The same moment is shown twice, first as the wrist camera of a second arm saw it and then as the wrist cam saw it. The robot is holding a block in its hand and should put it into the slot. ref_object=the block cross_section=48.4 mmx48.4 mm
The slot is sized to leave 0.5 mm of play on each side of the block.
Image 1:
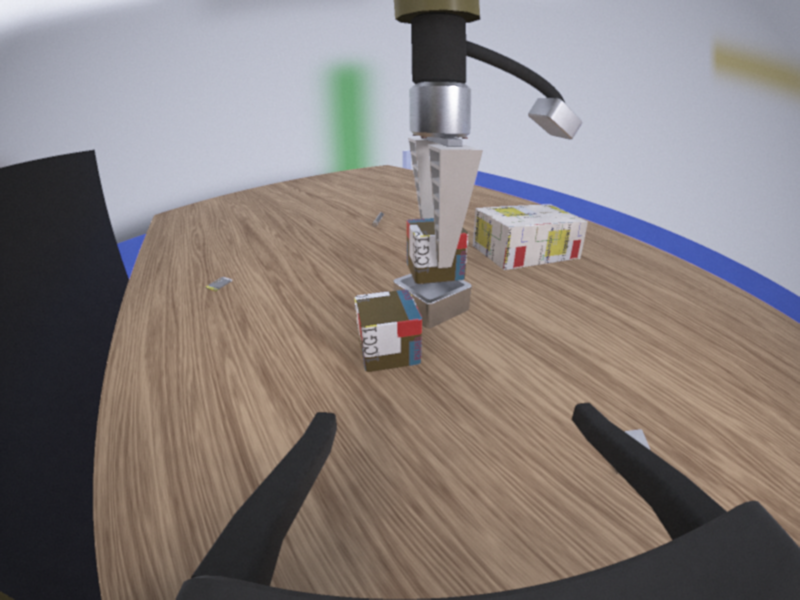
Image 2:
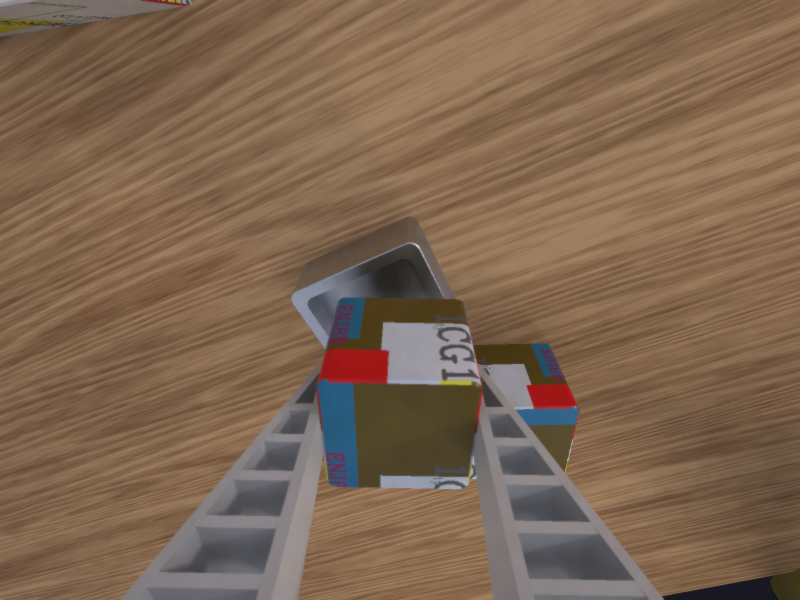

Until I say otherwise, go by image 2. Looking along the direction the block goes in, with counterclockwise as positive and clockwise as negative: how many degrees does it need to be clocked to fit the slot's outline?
26.6°

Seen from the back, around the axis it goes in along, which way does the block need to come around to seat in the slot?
Counterclockwise

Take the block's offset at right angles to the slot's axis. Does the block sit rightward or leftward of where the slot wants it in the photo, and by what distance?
Rightward, 8.2 mm
